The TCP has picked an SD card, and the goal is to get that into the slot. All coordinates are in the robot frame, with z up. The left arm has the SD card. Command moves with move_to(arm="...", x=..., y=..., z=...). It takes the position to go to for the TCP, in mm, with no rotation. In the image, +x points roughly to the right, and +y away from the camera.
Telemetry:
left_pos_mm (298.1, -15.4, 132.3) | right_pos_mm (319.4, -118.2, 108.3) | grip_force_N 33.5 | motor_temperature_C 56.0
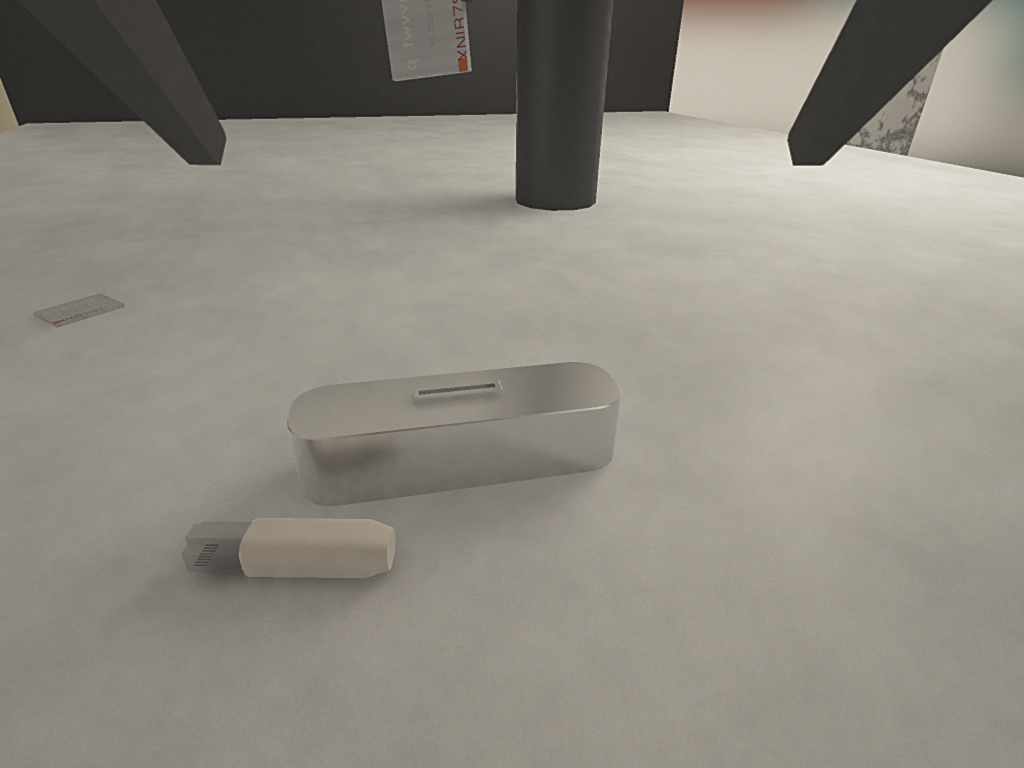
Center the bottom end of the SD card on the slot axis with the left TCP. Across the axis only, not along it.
move_to(arm="left", x=303.6, y=-41.9, z=132.3)

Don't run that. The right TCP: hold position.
move_to(arm="right", x=319.4, y=-118.2, z=108.3)

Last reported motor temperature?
56.0 C
